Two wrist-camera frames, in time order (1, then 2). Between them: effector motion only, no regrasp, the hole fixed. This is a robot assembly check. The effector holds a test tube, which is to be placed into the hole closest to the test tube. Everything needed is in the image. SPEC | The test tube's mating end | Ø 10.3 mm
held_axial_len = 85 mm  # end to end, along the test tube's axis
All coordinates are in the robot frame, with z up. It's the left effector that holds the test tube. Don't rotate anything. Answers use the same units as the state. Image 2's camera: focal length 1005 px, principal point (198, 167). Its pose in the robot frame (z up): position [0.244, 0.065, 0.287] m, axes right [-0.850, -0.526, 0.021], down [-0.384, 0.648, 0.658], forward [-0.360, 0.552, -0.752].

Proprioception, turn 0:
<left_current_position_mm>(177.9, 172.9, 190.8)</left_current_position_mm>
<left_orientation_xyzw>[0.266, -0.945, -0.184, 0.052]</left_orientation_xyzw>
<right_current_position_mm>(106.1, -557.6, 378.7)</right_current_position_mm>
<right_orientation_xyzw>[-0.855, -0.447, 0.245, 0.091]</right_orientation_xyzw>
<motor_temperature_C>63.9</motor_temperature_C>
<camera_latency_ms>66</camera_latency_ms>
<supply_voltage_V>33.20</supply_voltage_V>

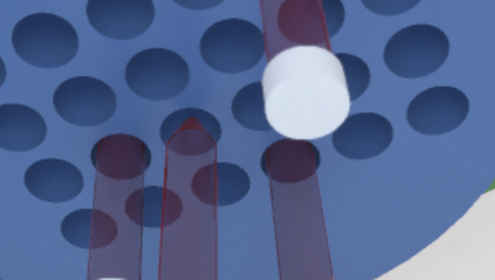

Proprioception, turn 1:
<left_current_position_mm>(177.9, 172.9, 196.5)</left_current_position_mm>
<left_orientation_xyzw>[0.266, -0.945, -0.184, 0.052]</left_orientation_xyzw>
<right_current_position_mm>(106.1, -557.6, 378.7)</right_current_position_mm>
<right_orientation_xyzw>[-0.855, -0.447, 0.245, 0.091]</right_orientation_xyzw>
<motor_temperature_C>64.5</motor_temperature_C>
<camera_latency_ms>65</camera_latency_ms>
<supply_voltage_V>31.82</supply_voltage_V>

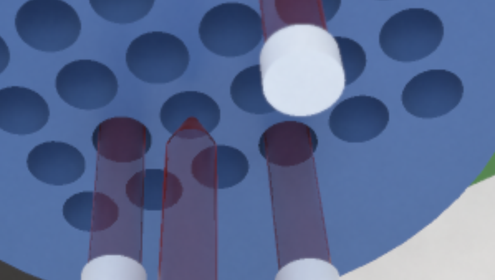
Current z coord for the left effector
196.5 mm
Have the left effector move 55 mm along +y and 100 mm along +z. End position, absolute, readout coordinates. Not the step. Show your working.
Now at (177.9, 172.9, 196.5)
Move by (0.0, 55.0, 100.0)
x: 177.9 + 0.0 = 177.9
y: 172.9 + 55.0 = 227.9
z: 196.5 + 100.0 = 296.5
=> (177.9, 227.9, 296.5)
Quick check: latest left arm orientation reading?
[0.266, -0.945, -0.184, 0.052]
